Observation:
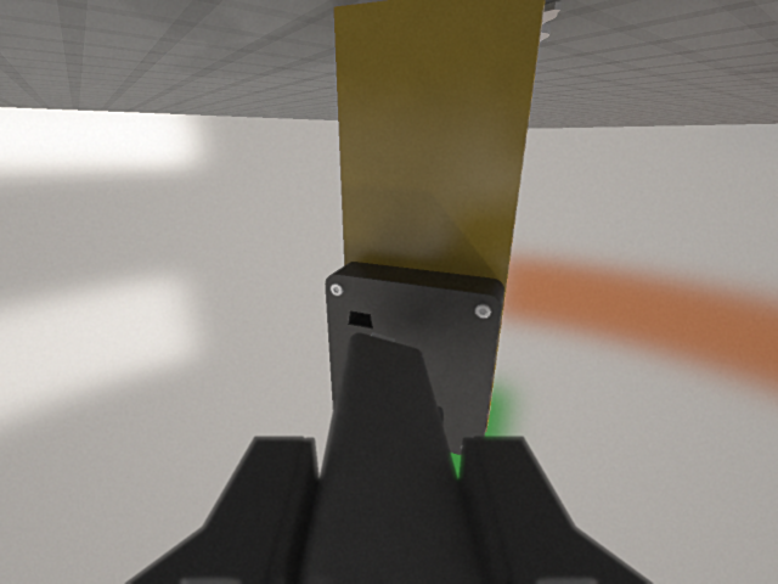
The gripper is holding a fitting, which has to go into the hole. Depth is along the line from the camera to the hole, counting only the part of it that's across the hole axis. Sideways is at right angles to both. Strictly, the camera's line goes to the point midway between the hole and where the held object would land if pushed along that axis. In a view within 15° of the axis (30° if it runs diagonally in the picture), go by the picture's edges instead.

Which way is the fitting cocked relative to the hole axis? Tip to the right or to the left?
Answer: left

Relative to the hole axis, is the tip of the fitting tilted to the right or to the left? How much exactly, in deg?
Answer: 13 degrees left

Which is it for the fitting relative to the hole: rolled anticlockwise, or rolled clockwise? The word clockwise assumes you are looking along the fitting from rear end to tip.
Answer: clockwise

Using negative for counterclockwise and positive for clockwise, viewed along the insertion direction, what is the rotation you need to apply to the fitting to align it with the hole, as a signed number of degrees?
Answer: -16°

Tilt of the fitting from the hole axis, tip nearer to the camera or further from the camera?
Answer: further

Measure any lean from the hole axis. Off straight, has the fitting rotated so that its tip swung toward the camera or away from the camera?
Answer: Away from the camera

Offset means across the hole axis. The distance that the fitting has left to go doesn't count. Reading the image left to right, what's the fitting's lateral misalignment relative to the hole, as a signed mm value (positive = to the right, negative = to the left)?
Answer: +11 mm

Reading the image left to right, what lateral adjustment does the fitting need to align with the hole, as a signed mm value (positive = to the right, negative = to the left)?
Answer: -11 mm
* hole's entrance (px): (359, 319)
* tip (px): (381, 341)
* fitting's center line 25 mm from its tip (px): (382, 374)
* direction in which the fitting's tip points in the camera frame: [-0.03, -0.26, 0.97]
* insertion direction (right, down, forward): [0.34, -0.35, 0.87]
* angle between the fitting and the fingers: 10 degrees
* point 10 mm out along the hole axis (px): (348, 331)
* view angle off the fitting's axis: 22 degrees
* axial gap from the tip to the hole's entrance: 8 mm
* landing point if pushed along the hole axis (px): (389, 332)
